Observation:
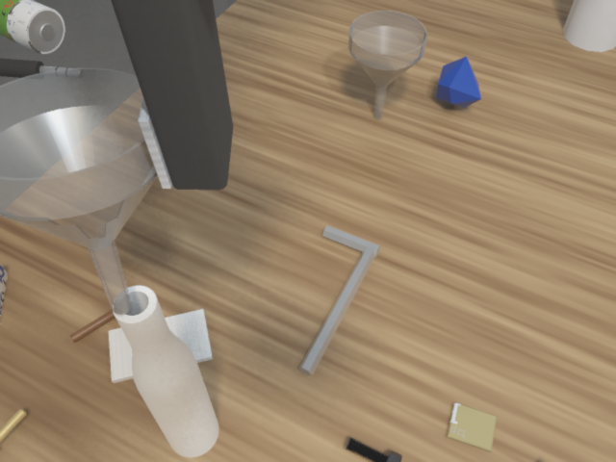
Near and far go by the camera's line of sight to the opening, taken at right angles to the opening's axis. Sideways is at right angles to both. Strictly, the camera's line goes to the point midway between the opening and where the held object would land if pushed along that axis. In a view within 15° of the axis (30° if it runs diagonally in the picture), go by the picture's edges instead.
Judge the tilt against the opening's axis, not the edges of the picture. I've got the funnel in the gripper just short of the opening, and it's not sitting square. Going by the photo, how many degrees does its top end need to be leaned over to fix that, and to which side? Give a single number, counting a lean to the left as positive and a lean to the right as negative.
5°

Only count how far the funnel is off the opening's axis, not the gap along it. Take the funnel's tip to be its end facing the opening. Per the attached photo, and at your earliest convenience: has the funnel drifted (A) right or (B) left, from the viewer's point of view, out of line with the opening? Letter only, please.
B

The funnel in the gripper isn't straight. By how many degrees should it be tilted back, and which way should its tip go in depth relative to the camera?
8°, tip away from the camera

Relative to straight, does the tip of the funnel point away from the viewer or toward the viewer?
toward
